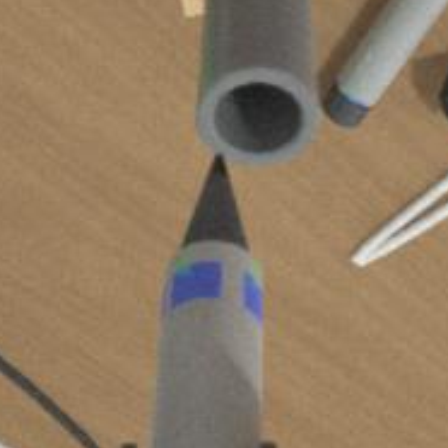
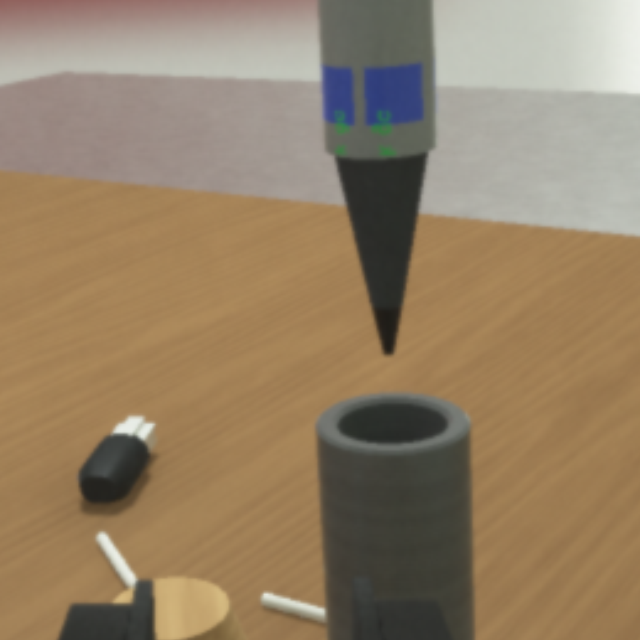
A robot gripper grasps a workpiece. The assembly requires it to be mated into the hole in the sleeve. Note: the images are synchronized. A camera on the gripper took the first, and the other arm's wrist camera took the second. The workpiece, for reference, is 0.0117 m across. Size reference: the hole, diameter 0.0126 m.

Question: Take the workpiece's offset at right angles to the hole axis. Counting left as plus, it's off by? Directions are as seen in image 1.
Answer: 5 mm
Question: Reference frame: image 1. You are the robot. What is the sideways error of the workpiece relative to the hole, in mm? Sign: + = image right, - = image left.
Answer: -5 mm
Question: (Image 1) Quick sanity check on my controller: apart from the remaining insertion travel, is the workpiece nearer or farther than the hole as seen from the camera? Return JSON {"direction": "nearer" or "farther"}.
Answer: {"direction": "nearer"}
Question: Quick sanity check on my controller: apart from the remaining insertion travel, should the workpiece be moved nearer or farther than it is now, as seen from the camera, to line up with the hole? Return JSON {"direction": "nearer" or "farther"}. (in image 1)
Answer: {"direction": "farther"}
